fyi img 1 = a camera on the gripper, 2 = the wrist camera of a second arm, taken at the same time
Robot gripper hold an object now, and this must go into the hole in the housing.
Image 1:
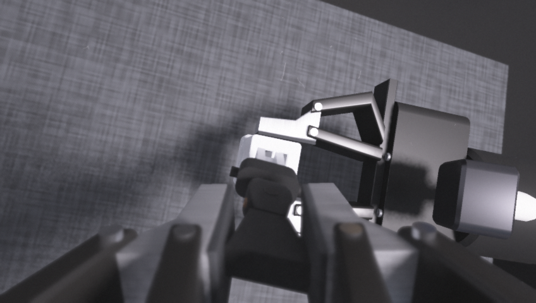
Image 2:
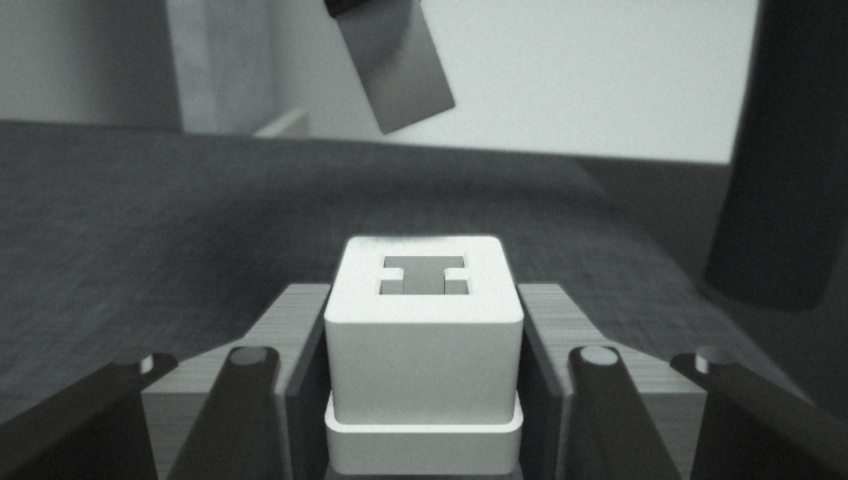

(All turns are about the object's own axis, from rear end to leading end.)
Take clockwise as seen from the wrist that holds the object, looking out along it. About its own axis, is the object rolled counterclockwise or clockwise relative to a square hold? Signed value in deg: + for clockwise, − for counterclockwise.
16
